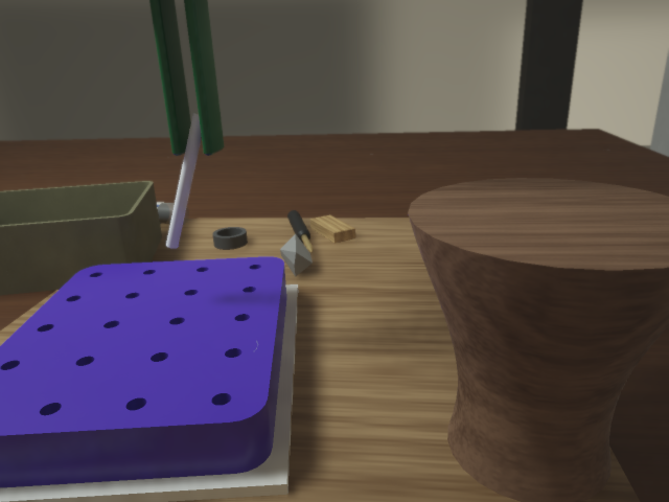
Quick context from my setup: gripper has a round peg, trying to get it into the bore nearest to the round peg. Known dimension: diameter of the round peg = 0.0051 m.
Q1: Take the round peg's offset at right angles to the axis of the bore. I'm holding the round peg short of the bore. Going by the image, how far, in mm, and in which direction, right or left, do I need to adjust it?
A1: 5 mm, right

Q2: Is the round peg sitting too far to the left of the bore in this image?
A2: Yes

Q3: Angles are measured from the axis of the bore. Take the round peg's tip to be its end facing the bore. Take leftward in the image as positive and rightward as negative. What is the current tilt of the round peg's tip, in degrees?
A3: 18°

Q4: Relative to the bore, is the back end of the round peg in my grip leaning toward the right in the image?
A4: Yes

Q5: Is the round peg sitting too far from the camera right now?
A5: No

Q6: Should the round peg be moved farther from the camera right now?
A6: Yes

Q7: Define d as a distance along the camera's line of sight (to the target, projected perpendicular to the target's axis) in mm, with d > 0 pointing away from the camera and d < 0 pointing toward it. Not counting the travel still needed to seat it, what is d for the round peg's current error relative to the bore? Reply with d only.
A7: -8

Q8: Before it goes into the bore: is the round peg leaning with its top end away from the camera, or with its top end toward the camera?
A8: toward

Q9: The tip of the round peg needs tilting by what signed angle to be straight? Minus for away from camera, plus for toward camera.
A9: +9°

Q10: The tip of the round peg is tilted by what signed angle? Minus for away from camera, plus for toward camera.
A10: -9°
